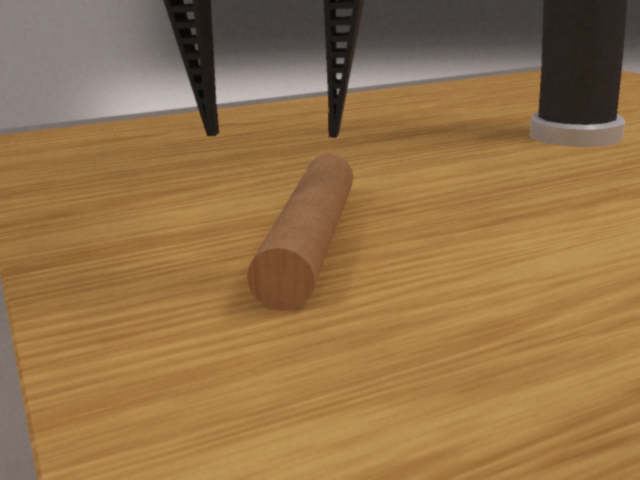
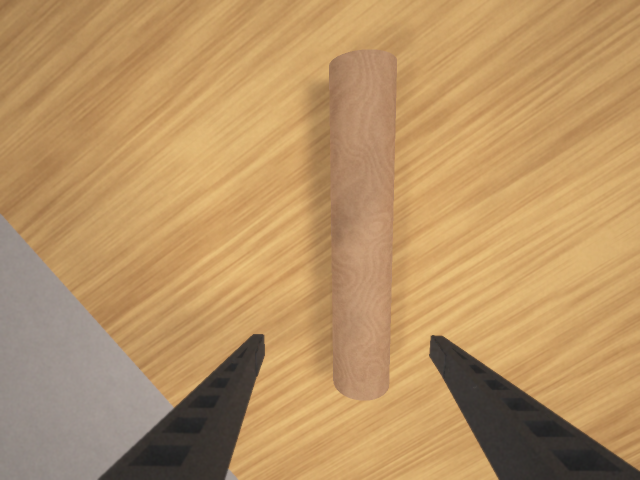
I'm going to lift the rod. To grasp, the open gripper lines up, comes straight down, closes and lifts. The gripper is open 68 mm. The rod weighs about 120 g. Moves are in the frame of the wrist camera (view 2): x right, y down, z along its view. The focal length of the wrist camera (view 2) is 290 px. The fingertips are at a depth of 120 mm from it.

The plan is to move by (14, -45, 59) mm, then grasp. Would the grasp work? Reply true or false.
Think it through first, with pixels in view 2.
Open fingertips: (305, 237) and (415, 237)
Their height above the table: 17 mm
Way in: clear.
The fingers overlap it by 20 mm from their tips.
Width at the pads: 36 mm
Once gripped, the pads press on it head-on.
Weight: about 120 g
Center of mass: (361, 238), 0 mm horizontally from the middle of where it's gripped
The pads can hold that.
Answer: true
